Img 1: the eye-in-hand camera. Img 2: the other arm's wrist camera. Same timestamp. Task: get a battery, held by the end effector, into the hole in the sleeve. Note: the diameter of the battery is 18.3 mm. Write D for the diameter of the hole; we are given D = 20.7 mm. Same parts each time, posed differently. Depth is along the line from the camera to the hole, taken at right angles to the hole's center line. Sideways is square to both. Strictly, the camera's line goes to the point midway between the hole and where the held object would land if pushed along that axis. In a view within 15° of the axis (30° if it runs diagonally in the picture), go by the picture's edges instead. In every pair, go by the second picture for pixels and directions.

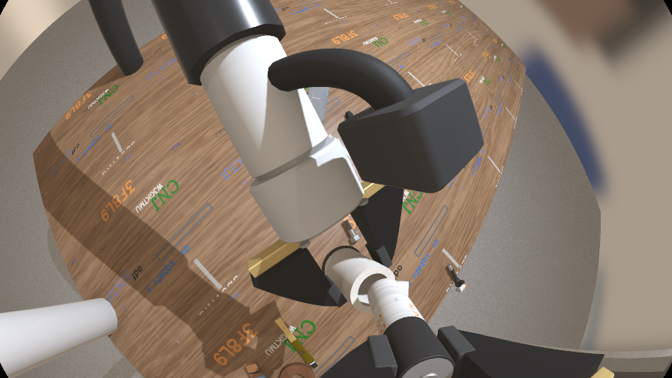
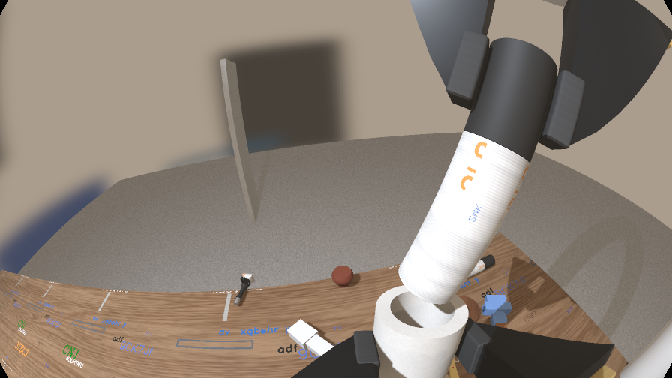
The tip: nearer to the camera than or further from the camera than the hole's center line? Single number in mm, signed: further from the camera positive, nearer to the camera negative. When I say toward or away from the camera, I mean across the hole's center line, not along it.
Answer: -2

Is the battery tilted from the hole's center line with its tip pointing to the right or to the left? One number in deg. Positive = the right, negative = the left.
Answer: -21
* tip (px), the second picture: [426, 281]

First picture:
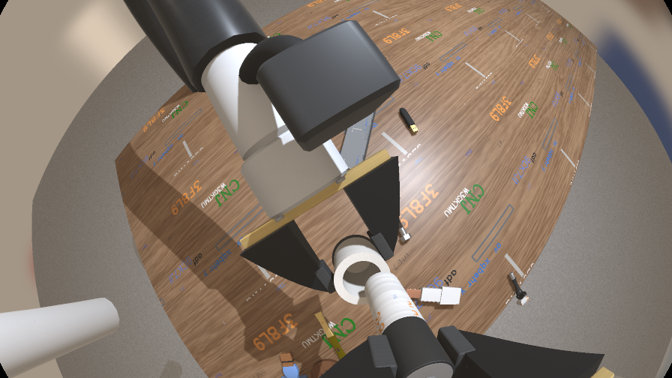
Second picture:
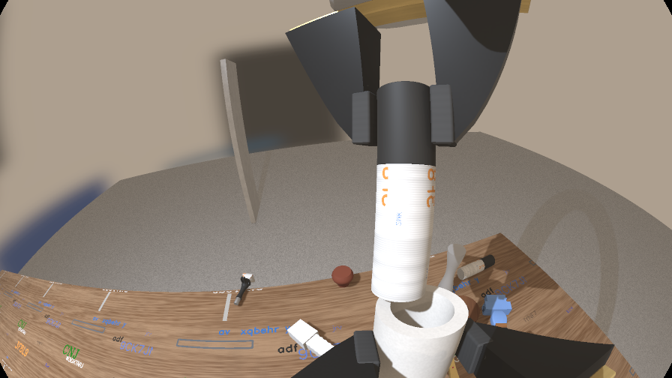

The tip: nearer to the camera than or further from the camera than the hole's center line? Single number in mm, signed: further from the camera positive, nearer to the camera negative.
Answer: +6

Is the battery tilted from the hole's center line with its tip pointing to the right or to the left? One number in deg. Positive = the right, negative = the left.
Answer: +1
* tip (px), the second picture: [398, 290]

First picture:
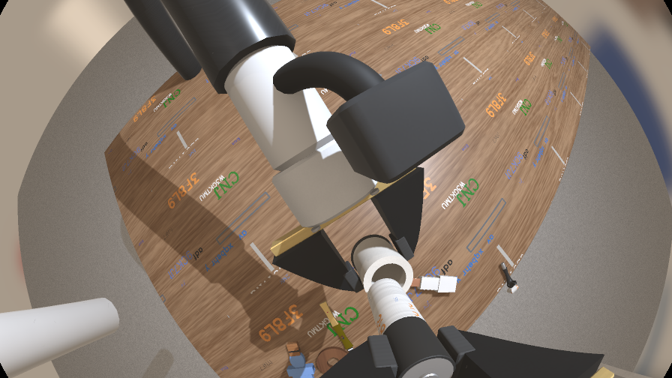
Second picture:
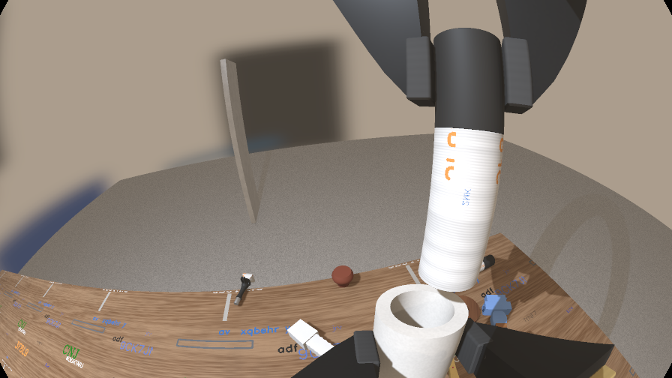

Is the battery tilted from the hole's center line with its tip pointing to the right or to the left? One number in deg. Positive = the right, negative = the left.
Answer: -3
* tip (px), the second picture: [447, 274]

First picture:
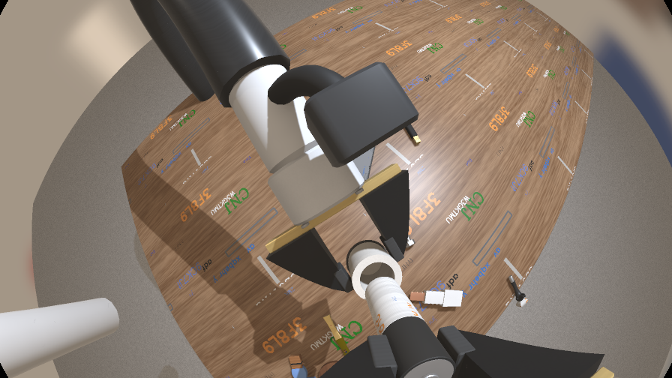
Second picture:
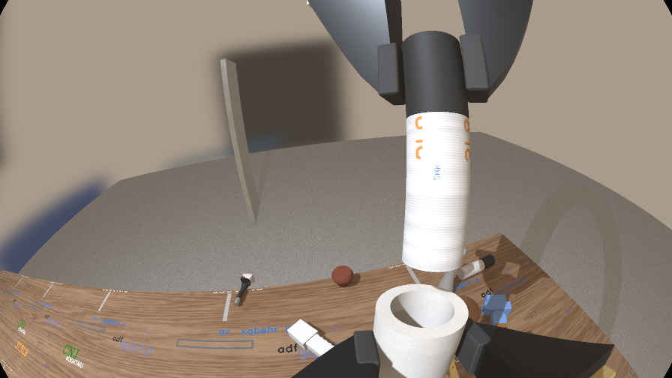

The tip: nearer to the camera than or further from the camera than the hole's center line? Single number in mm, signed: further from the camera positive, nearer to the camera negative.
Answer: +2

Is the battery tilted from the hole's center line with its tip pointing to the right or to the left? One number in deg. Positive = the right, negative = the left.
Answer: +1
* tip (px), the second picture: [431, 261]

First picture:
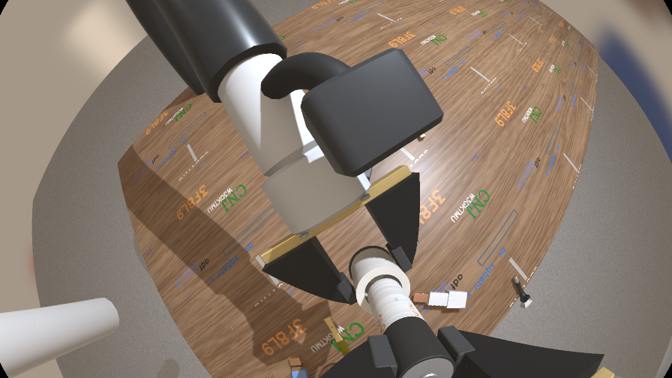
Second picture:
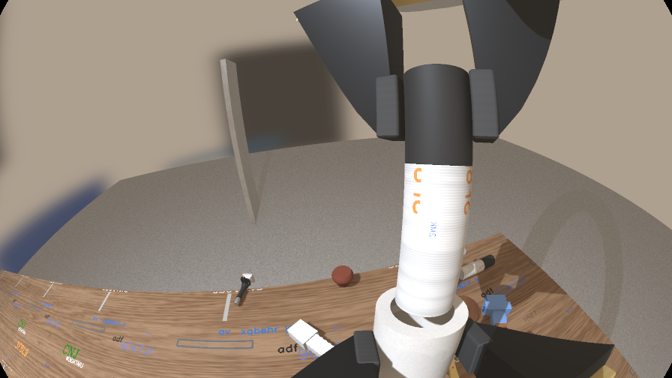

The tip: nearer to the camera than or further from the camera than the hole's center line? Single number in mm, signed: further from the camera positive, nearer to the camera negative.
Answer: 0

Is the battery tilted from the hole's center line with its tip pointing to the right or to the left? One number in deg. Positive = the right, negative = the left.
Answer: 0
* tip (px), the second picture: [424, 300]
